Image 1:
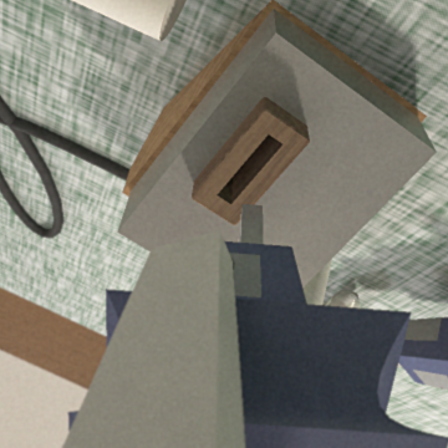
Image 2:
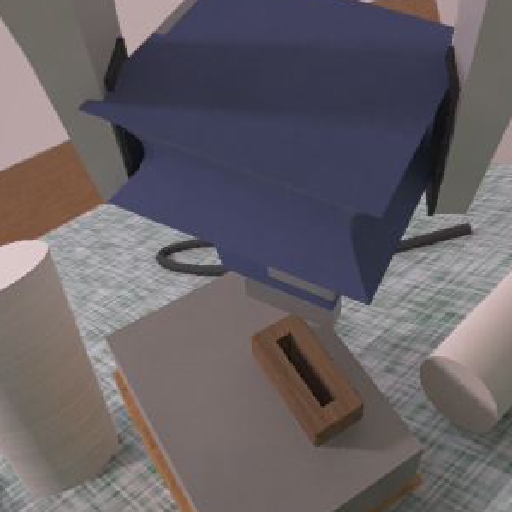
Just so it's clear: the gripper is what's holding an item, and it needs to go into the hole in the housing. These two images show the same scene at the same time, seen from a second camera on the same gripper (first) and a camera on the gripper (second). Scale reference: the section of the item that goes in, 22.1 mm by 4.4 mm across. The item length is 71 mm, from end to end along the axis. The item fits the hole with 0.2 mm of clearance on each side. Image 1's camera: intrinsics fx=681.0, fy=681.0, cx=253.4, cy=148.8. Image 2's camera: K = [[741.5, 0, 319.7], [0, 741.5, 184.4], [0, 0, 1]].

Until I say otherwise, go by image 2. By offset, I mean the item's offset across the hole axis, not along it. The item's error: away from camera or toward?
Away from the camera.

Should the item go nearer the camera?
Yes

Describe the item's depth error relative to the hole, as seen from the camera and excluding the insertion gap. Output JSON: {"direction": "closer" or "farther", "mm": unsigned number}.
{"direction": "farther", "mm": 1}

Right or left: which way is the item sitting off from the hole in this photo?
left

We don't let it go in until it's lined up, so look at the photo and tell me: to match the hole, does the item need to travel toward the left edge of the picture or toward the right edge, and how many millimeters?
Toward the right edge, 3 mm

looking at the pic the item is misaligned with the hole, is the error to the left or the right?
to the left

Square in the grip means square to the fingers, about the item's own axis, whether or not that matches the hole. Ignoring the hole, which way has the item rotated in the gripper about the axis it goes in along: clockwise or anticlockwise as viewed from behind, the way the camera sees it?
clockwise

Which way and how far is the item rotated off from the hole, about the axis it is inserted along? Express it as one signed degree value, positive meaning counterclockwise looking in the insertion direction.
+32°

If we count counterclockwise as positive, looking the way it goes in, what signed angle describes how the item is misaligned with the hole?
32°
